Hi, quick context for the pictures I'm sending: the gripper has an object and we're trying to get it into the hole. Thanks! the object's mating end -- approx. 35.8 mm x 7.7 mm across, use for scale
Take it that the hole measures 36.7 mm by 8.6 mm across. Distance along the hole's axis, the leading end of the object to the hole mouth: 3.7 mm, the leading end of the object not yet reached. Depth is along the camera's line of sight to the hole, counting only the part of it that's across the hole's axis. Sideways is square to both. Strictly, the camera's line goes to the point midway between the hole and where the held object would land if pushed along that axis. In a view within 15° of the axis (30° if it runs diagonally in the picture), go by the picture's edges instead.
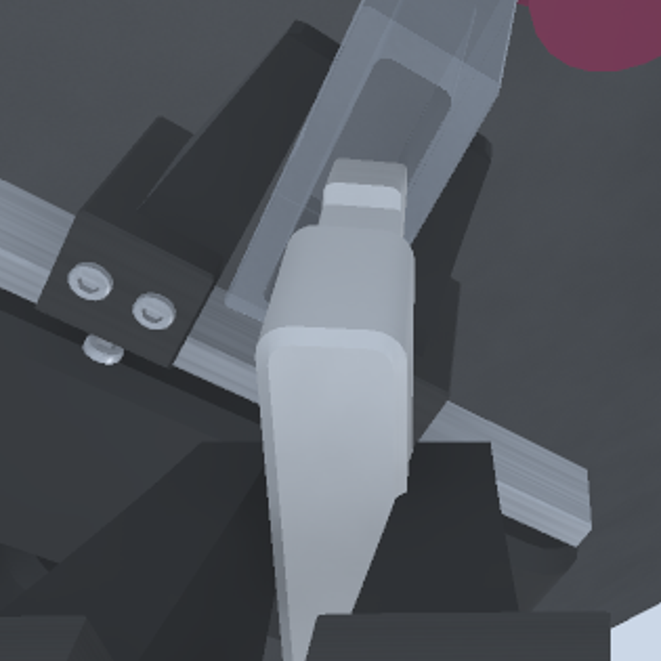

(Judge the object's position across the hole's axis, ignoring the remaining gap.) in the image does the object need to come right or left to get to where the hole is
left
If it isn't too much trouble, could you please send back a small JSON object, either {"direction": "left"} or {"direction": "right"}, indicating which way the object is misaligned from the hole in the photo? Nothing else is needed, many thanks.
{"direction": "right"}
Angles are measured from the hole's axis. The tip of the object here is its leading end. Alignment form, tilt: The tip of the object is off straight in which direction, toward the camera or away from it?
The tip is off straight by 10.4° away from the camera.
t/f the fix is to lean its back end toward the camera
false
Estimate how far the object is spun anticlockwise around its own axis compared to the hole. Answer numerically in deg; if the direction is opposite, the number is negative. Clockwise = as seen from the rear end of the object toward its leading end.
24.5
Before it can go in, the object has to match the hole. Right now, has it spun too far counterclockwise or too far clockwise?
counterclockwise
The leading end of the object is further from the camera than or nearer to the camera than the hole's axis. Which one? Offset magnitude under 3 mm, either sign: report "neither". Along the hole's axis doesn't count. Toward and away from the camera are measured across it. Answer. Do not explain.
further
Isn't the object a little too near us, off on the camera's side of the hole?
No
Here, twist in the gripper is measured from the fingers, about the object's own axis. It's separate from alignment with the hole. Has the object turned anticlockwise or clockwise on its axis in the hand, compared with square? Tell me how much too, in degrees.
clockwise, 7.2°
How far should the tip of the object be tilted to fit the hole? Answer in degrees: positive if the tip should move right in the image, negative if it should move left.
+3.7°
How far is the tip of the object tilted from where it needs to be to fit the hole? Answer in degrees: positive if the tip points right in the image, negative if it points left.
-3.7°
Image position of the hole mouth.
(350, 205)
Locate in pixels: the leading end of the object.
(372, 293)
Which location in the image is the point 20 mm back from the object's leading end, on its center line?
(360, 383)
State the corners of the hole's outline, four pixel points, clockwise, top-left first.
(379, 52), (456, 96), (327, 329), (259, 299)
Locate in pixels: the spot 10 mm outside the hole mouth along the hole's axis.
(332, 254)
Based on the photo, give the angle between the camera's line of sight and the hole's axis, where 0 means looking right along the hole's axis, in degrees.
33.8°
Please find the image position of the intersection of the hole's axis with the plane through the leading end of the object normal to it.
(344, 222)
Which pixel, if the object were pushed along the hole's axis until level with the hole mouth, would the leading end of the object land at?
(378, 275)
